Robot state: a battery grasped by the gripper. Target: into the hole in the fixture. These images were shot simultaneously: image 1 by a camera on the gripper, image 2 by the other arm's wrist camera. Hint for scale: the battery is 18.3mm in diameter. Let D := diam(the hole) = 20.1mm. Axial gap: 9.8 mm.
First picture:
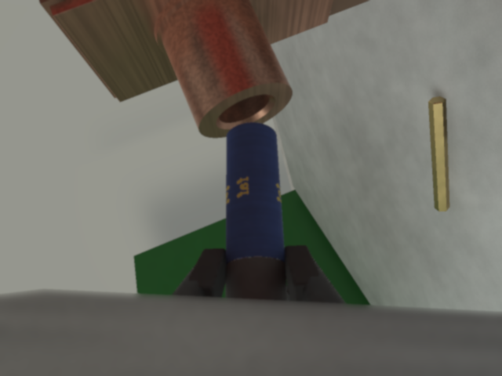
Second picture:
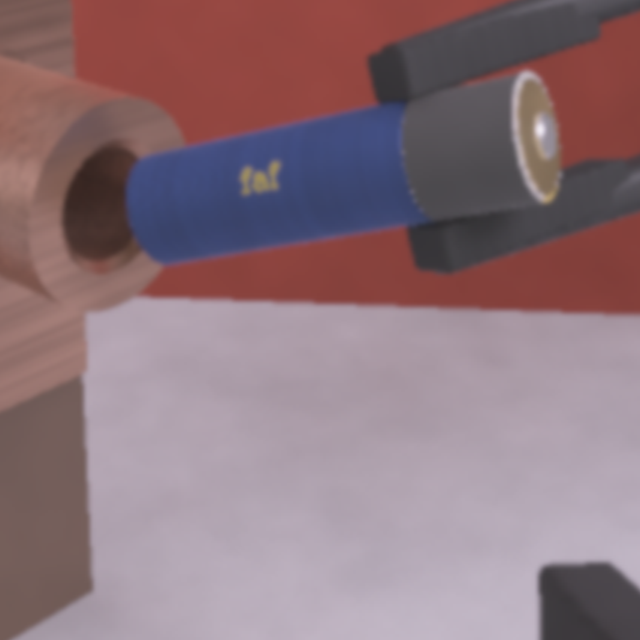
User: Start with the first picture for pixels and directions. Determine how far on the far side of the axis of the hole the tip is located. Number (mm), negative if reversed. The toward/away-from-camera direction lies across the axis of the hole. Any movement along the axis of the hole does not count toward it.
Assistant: -1.1
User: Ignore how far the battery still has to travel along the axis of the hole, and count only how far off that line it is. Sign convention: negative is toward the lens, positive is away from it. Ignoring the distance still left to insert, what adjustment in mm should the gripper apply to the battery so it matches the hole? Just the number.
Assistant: 1.1
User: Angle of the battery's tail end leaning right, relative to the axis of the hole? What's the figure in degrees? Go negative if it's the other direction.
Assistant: -18
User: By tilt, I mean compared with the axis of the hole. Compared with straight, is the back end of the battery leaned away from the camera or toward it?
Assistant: Toward the camera
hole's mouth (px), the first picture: [246, 112]
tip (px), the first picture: [251, 137]
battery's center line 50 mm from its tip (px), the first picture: [255, 272]
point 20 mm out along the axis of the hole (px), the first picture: [267, 160]
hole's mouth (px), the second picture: [113, 207]
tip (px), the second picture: [158, 210]
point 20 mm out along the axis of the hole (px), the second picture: [199, 239]
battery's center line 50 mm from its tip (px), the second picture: [439, 156]
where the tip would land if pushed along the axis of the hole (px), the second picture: [117, 195]
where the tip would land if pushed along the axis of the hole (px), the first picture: [241, 113]
